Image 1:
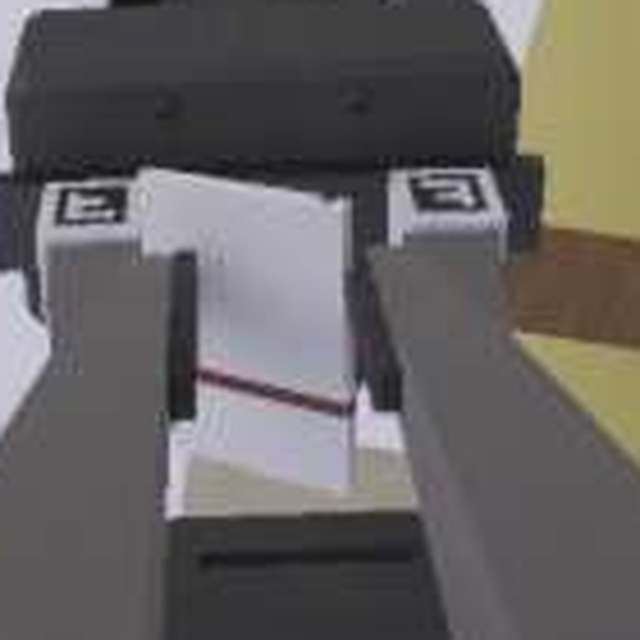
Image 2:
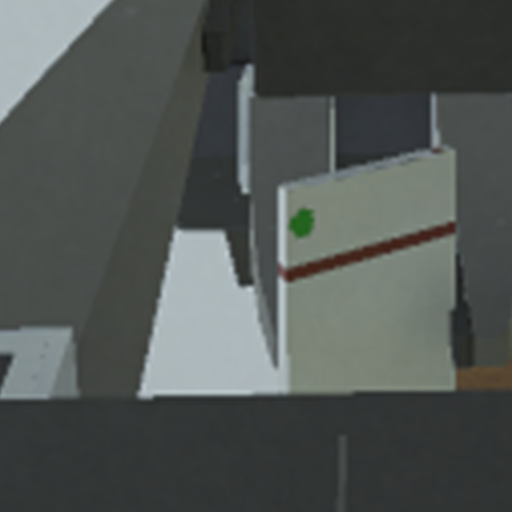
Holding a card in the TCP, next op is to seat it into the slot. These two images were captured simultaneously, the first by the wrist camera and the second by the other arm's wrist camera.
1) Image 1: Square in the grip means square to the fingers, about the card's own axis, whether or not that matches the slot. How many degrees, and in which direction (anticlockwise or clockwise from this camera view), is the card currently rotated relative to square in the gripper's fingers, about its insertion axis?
32°, clockwise

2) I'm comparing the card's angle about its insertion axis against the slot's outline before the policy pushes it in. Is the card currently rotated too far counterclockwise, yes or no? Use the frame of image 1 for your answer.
No.

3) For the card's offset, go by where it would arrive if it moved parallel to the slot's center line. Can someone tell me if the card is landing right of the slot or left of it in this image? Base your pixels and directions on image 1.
It's landing left of it.

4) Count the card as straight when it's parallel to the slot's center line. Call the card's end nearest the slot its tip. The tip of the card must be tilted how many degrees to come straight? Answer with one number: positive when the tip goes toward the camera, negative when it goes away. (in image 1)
-3°

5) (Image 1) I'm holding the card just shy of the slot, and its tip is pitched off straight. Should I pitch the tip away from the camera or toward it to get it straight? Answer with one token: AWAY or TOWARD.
AWAY

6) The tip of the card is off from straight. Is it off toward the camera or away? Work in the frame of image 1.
toward
